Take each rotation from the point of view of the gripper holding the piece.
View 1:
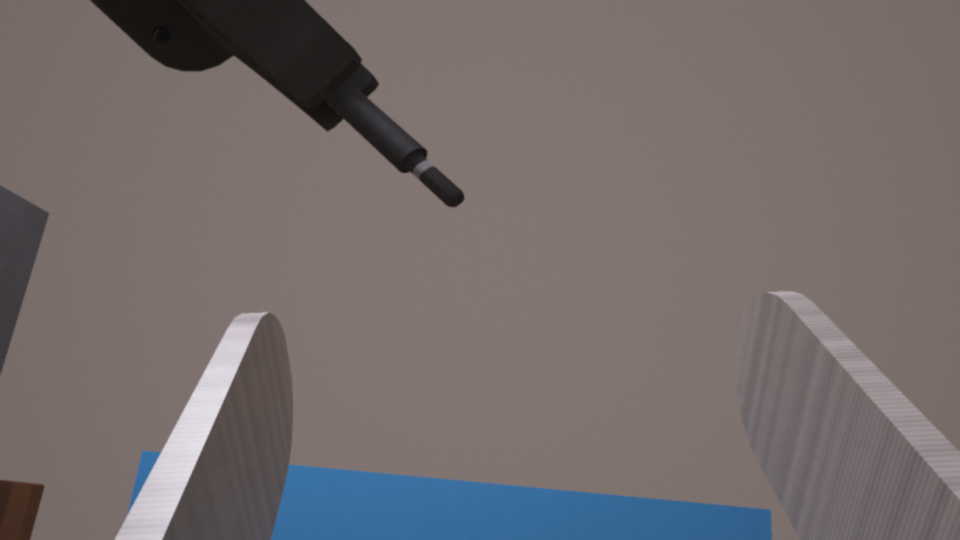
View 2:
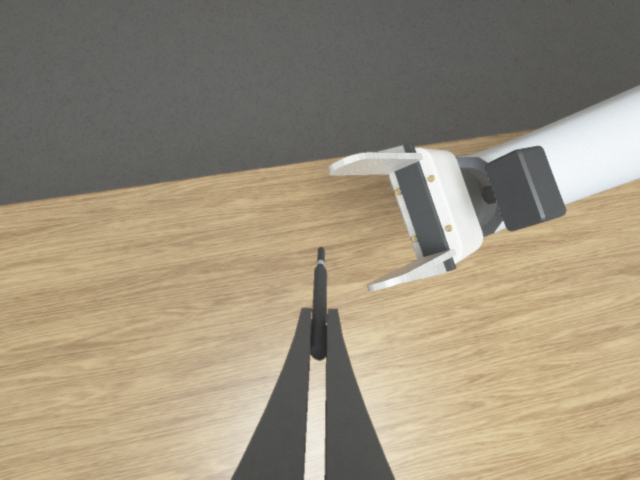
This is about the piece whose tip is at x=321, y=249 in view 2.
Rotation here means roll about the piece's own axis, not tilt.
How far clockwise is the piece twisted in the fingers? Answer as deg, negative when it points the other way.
-15

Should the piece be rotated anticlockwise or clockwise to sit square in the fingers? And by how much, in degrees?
Clockwise, 15°
